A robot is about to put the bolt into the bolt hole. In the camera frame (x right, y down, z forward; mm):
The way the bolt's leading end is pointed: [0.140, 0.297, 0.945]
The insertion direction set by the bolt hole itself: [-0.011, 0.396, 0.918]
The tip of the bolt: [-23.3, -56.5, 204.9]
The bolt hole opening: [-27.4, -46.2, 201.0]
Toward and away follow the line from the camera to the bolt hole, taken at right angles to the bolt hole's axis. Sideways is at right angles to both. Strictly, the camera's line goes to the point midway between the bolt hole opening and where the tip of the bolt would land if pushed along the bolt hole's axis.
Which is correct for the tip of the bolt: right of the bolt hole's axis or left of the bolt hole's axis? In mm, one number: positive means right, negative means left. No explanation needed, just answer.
6.0

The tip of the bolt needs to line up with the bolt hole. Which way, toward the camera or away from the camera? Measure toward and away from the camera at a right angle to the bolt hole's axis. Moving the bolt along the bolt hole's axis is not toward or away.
toward

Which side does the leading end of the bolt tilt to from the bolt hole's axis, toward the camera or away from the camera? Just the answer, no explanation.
away

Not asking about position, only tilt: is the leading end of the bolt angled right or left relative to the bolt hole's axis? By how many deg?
right, 10°
